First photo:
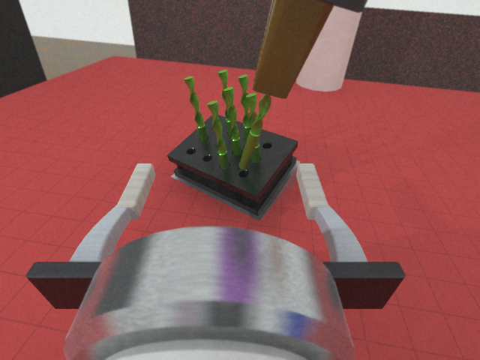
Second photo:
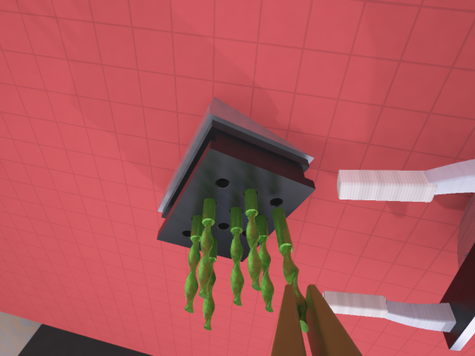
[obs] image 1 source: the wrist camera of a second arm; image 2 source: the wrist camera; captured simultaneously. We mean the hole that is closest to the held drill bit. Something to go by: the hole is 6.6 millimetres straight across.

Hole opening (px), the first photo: (243,173)
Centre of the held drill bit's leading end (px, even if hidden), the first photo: (243,167)
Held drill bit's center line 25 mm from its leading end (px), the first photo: (252,139)
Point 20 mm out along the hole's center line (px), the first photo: (240,152)
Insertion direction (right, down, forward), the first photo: [0.10, 0.65, 0.75]
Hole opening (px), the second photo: (276,202)
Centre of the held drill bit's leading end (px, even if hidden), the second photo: (278,211)
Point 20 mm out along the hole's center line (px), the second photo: (280,233)
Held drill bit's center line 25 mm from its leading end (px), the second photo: (284,241)
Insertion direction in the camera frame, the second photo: [-0.02, -0.70, 0.72]
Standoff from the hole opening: 6.5 mm
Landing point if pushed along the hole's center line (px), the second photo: (276,202)
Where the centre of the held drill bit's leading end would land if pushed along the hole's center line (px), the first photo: (244,173)

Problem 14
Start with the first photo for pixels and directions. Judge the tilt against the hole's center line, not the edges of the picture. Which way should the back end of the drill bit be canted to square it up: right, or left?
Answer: It should be canted left.

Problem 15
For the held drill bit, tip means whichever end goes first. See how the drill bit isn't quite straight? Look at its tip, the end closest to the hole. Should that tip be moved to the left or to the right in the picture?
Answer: Right

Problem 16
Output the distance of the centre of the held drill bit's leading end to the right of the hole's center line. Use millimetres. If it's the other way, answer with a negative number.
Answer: 0.3

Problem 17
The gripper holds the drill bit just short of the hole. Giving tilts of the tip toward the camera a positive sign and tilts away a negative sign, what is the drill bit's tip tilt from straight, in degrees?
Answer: -3°

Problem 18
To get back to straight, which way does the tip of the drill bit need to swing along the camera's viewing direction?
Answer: Toward the camera

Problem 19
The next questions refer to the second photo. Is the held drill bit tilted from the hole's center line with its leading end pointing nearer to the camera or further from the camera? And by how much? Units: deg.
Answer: Further, 18°

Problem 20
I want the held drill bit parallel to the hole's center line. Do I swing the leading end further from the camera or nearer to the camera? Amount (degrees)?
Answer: Nearer, 18°

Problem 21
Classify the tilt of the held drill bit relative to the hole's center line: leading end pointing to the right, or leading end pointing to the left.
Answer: Left

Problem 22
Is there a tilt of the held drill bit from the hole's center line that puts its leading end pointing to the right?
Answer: No
